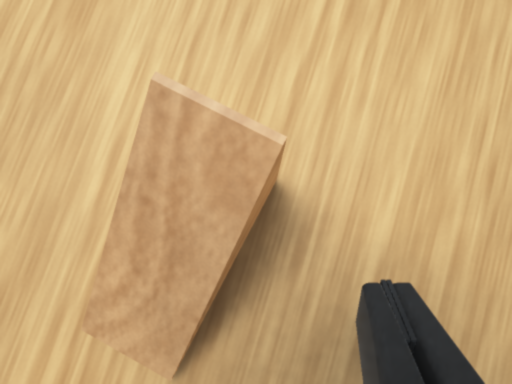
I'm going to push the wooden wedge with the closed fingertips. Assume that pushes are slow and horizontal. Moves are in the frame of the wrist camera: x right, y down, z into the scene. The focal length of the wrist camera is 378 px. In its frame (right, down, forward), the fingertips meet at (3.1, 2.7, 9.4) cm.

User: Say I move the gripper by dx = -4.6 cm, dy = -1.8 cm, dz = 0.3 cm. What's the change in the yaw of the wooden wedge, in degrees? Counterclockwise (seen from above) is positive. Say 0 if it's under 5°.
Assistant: 0

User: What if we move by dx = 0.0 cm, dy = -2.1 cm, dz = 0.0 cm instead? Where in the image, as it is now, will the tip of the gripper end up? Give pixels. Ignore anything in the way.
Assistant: (381, 216)

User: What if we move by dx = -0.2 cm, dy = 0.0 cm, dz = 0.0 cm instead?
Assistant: (374, 301)

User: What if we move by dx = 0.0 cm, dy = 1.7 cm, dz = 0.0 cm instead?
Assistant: (381, 368)
